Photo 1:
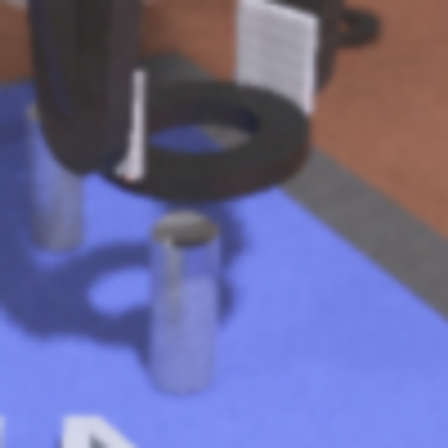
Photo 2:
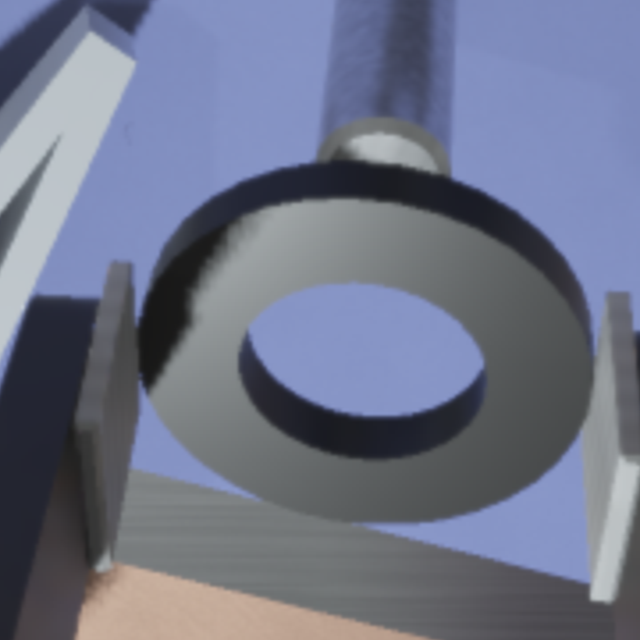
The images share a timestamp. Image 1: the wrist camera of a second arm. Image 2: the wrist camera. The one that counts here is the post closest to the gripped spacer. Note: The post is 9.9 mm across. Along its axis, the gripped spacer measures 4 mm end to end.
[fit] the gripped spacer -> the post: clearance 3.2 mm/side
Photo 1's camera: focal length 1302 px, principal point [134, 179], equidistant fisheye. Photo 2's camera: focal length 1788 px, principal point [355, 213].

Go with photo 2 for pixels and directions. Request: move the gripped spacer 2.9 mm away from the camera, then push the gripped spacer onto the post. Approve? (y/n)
No. That move goes the wrong way. Tilt the gripped spacer's rear end 3° right, pivoting on its leading end. Move the gripped spacer 2.9 mm towards the camera. Then guide it straight on.

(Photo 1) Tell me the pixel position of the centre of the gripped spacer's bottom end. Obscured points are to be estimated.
[199, 151]

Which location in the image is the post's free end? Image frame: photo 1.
[184, 226]

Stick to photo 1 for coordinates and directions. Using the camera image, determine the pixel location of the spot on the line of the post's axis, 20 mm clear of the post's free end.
[185, 94]

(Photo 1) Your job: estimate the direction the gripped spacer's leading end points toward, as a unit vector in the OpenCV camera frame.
[0.05, 0.89, 0.46]

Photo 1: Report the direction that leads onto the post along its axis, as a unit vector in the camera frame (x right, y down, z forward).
[0.01, 0.90, 0.44]

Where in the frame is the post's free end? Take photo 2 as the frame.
[381, 178]

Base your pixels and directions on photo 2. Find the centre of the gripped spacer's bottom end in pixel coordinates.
[368, 332]

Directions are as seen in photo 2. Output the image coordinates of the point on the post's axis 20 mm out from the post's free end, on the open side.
[365, 382]

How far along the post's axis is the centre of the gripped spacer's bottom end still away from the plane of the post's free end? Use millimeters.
12.6 mm

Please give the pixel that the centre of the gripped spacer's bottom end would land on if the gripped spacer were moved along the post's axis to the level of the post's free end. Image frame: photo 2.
[378, 209]

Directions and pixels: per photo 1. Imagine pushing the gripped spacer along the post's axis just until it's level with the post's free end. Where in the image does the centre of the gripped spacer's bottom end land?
[197, 233]
